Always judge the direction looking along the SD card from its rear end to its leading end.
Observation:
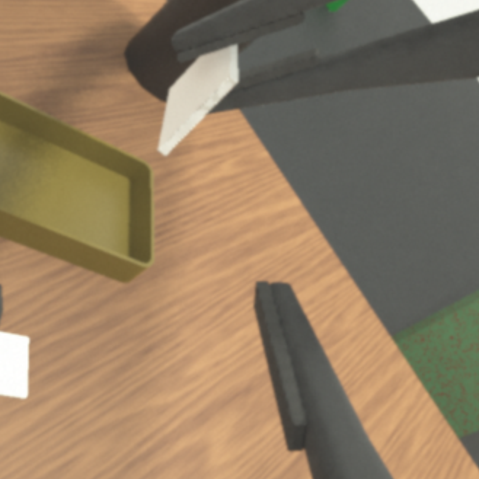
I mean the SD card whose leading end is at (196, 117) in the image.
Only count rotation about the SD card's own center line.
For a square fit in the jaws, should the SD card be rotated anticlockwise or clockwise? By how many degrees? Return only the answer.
27 degrees anticlockwise

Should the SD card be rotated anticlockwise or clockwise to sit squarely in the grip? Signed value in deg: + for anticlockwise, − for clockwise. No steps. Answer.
27
